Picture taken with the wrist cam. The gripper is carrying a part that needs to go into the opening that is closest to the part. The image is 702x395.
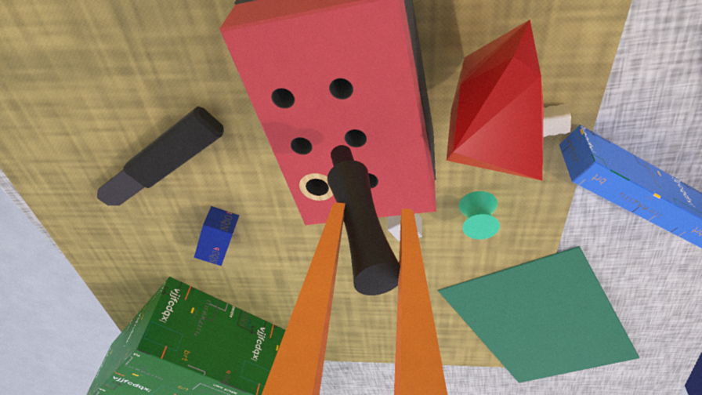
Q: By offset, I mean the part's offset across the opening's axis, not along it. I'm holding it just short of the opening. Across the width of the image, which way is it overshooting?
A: To the left.
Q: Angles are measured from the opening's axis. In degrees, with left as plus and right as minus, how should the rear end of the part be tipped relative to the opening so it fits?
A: +16.9°
